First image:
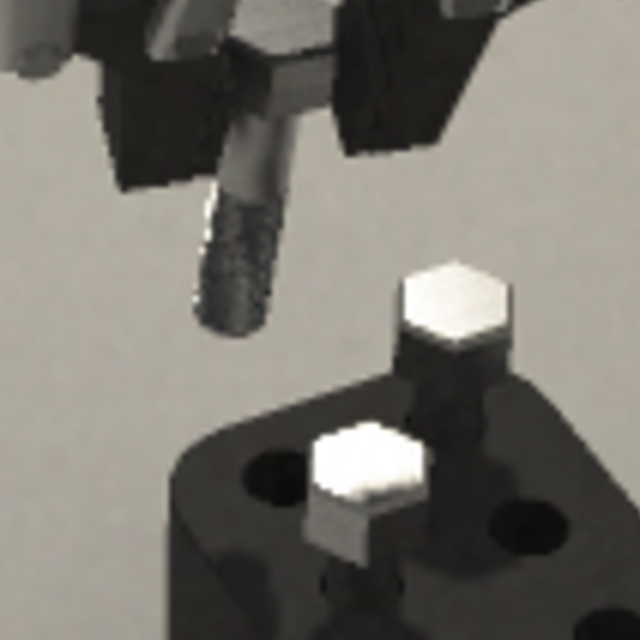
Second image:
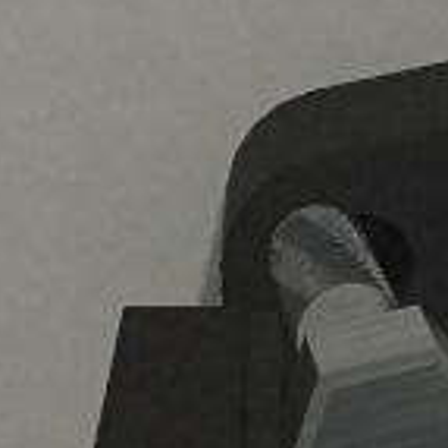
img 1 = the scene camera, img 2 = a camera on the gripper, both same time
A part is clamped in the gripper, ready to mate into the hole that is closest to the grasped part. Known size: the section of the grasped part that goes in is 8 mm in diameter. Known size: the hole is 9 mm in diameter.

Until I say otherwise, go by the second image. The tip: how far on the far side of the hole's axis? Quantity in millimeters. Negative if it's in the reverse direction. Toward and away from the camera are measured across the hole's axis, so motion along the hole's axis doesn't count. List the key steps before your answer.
The second image: tip at (318, 253), hole at (364, 264)
The first image: tip at (229, 315), hole at (282, 477)
Let g be the gap along the axis, d the offset away from the second image's camera, and s the offset to the right in the second image
s ≈ -3.7 mm
In the second image it looks -1.5 mm out along the axis: 0.28 g + 0.96 d + 0.03 s = -1.5
In the first image it looks 16.9 mm out along the axis: 0.72 g - 0.62 d + 0.29 s = 16.9
Solving: g = 19.0 mm, d = -7.0 mm
So: -7.0

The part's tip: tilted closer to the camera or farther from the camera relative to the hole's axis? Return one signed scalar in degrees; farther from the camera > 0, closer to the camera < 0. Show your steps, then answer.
If it were straight, the part would be seen about 16° from end-on
It's seen about 19° from end-on
Its rear end leans 19 - 16 = 3° farther from the camera, so its tip points closer to the camera
So: -3

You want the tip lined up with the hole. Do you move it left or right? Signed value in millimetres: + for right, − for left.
+3.7

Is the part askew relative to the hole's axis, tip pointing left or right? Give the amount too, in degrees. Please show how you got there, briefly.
Tip at (318, 253)
30 mm back along its center line: (375, 398)
If it were straight, that would be at (331, 386)
The difference has a component of 42.7 px right
At about 15.69 px/mm, that's 42.7 / 15.69 = 2.7 mm
Its rear end leans asin(2.7 / 30) = 5° that way, so its tip points left
So: Left, 5 degrees

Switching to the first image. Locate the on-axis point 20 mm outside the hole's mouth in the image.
(288, 339)

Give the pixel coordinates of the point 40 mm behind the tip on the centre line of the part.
(278, 18)

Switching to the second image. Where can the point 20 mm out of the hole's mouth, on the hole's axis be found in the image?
(377, 338)

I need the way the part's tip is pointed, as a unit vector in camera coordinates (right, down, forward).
[-0.09, -0.08, 0.99]

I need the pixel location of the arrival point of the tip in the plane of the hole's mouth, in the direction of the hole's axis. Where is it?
(312, 192)

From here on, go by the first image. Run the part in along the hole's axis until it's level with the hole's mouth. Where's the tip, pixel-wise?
(225, 445)

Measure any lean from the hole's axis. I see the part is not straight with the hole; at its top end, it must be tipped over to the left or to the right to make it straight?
It must be tipped to the left.

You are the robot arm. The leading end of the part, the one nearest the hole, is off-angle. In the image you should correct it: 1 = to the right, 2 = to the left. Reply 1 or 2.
1
